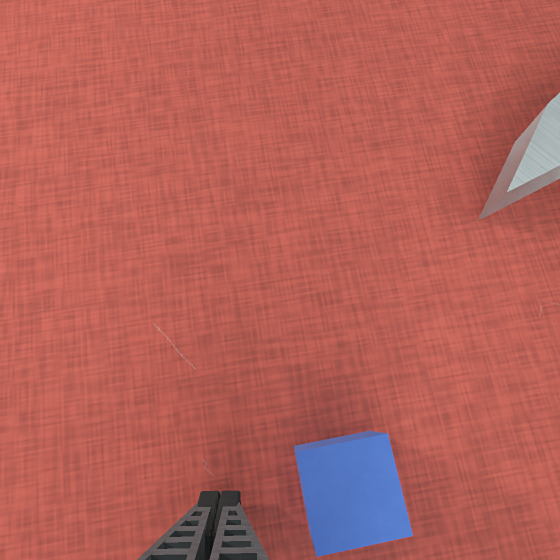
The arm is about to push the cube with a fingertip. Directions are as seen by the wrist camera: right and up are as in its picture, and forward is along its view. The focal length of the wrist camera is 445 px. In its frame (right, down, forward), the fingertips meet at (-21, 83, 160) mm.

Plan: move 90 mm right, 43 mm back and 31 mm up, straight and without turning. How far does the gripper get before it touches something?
About 24 mm

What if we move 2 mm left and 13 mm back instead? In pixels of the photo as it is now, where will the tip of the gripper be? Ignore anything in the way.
(210, 530)
